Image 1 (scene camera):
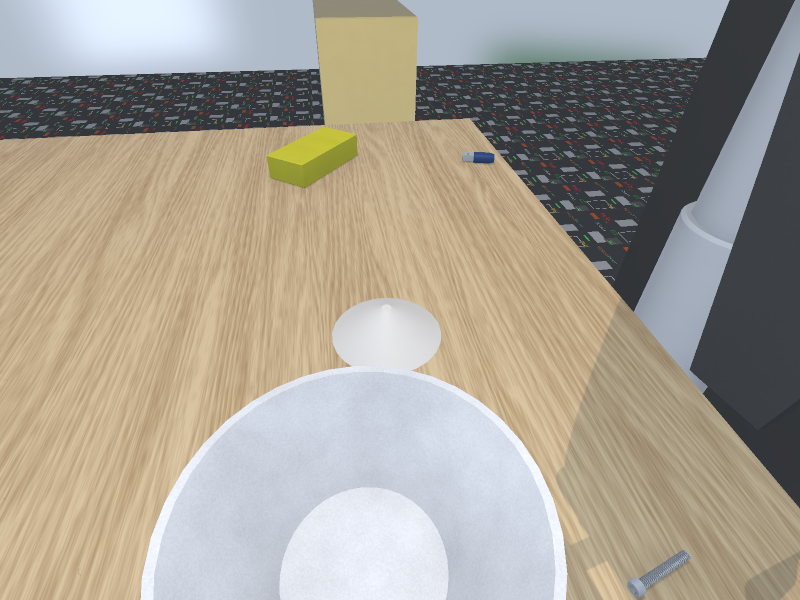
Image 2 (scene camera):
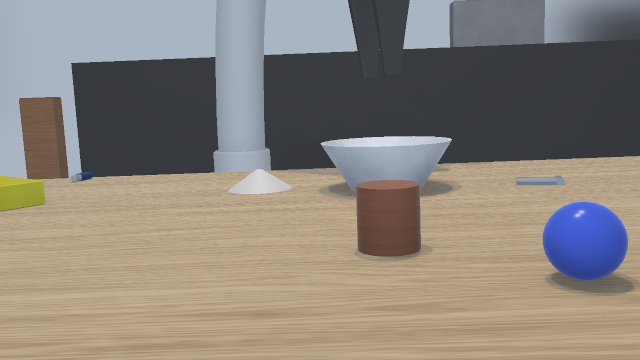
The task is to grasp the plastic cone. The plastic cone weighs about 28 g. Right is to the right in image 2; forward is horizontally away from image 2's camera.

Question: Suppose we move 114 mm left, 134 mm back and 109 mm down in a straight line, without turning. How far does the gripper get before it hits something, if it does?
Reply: About 135 mm
